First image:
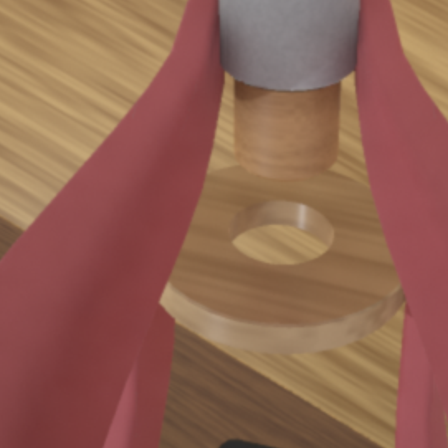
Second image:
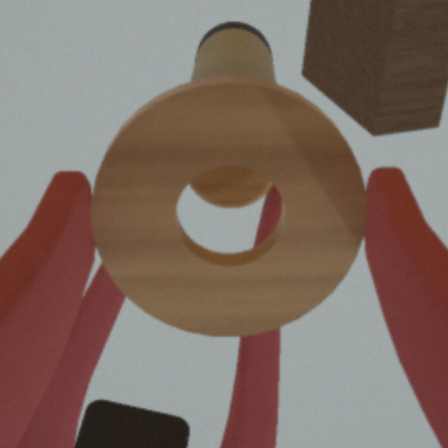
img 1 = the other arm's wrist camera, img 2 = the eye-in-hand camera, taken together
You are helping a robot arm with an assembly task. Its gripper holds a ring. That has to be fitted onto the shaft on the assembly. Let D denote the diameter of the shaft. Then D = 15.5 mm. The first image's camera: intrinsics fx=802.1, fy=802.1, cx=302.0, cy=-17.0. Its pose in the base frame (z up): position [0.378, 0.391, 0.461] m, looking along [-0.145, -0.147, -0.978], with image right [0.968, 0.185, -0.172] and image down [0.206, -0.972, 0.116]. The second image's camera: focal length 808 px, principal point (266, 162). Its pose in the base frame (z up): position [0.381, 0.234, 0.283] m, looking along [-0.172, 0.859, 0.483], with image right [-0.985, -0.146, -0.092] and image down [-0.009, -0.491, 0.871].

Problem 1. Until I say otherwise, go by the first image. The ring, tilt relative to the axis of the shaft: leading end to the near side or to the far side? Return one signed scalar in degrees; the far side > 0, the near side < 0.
-1
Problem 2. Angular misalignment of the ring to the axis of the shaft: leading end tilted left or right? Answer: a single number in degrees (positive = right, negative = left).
2
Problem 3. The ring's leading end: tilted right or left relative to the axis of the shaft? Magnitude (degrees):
Right, 2°
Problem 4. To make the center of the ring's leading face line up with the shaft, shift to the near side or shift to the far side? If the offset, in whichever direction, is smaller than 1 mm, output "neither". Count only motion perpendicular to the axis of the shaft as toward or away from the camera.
Far side
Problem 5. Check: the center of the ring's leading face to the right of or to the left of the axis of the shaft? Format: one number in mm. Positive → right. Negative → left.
-0.5
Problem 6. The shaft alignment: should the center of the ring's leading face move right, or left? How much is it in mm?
Right, 0.5 mm
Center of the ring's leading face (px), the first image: (281, 230)
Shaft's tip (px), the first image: (286, 158)
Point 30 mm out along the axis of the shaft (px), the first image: (282, 324)
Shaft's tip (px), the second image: (231, 167)
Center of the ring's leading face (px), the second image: (229, 205)
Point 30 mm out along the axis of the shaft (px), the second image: (228, 244)
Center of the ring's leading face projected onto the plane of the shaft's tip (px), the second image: (230, 179)
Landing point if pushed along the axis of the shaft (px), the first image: (282, 165)
